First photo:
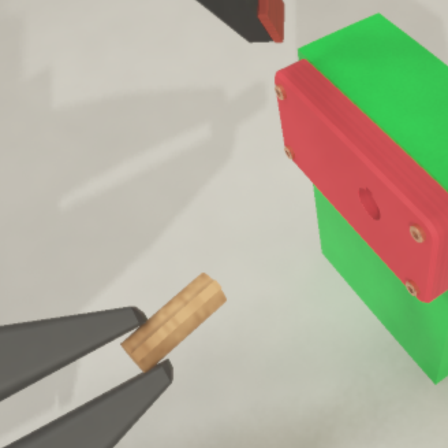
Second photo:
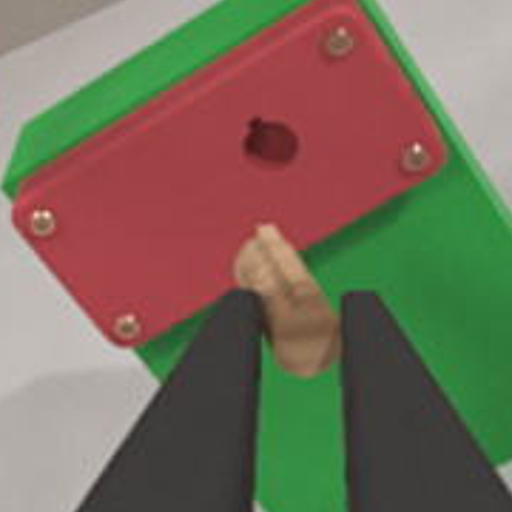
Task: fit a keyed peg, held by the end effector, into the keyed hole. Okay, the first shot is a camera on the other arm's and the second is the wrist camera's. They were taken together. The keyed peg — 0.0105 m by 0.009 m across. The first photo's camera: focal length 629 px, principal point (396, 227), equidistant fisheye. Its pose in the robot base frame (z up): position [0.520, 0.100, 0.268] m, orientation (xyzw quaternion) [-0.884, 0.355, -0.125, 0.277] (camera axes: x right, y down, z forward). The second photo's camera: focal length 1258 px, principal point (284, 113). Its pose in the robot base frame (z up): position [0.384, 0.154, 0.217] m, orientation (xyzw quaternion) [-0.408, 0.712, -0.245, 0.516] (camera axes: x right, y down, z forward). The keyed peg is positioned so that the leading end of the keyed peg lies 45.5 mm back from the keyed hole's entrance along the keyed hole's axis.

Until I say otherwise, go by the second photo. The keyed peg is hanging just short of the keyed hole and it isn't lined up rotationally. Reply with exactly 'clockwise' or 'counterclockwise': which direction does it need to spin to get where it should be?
counterclockwise
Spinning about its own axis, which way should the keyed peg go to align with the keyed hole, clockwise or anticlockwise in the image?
It should go anticlockwise.
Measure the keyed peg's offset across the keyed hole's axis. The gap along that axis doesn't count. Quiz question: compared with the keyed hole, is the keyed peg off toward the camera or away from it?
Toward it
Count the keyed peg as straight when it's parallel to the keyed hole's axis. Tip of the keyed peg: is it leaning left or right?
Left.
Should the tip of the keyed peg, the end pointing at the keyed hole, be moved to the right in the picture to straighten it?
Yes
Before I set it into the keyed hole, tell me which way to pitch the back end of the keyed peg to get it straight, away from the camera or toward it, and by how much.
Away from the camera by 8°
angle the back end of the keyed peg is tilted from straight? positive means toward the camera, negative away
+8°
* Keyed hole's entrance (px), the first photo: (369, 204)
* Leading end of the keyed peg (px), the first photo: (214, 287)
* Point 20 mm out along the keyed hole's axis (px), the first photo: (305, 243)
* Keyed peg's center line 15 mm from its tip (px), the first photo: (167, 328)
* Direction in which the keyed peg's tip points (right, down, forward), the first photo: [0.63, -0.60, 0.49]
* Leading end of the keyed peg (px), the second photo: (266, 266)
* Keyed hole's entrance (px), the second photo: (270, 147)
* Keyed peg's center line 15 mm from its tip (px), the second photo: (289, 306)
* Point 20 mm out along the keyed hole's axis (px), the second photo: (275, 198)
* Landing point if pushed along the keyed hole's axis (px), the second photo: (256, 135)
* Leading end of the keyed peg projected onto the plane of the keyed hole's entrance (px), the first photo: (367, 194)
